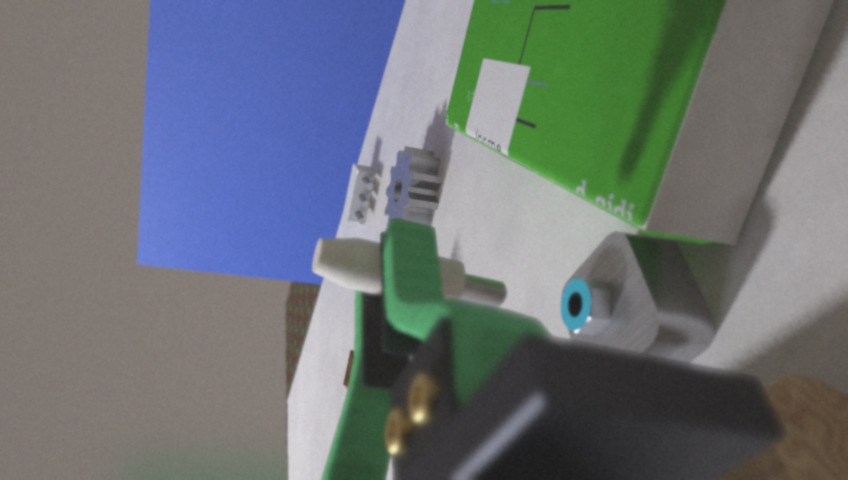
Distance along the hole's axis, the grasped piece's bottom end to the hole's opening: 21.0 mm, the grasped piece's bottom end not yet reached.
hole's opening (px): x=575, y=304
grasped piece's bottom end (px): x=502, y=294
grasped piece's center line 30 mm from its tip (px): x=365, y=265
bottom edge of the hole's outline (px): x=573, y=317
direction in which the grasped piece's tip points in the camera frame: [0.93, 0.22, 0.31]
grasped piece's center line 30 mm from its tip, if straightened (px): x=363, y=278
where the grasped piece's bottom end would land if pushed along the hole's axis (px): x=587, y=304
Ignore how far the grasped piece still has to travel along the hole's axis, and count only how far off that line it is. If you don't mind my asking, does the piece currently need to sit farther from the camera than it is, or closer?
farther
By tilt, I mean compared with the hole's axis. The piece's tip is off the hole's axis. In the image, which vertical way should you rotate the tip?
Up
